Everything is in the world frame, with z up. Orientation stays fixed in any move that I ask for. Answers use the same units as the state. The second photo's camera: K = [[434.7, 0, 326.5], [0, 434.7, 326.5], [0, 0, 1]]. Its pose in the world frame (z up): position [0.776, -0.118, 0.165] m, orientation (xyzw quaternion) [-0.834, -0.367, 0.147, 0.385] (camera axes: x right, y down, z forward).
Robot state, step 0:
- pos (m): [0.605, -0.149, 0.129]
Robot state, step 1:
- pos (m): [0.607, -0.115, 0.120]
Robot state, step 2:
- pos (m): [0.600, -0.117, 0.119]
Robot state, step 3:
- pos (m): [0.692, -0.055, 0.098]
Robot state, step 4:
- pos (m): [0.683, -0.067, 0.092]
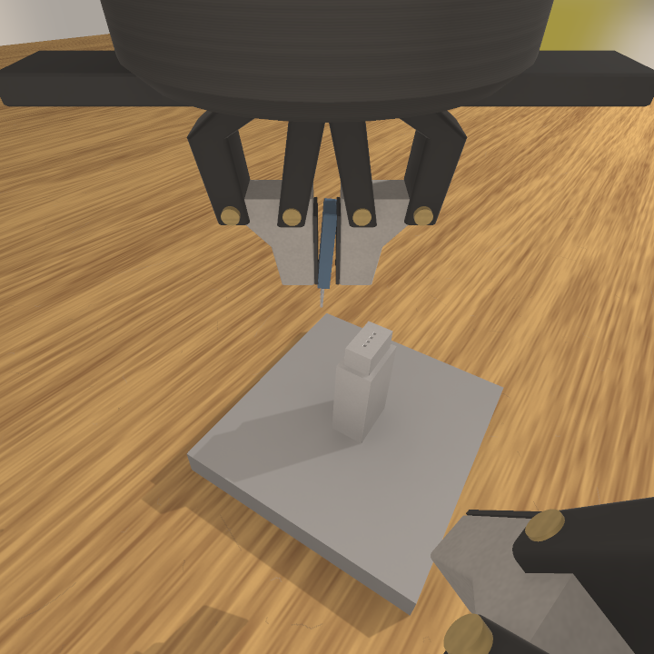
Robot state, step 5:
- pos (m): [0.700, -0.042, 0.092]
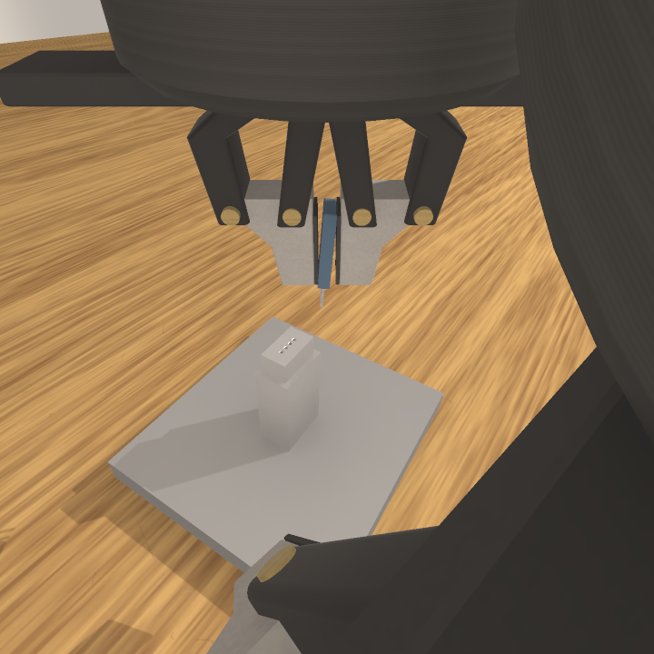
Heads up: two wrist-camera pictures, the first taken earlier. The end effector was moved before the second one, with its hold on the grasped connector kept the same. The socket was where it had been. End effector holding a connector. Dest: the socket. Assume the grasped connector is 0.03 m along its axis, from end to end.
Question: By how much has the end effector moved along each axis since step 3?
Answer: [0.008, 0.013, -0.006]
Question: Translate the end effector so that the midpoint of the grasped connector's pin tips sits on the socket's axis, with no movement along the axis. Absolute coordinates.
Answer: [0.689, -0.047, 0.092]
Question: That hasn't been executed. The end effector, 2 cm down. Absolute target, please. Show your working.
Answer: Now at [0.700, -0.042, 0.092]
Move by [0.000, 0.000, -0.020]
x: 0.700 + 0.000 = 0.700
y: -0.042 + 0.000 = -0.042
z: 0.092 - 0.020 = 0.072
Answer: [0.700, -0.042, 0.072]
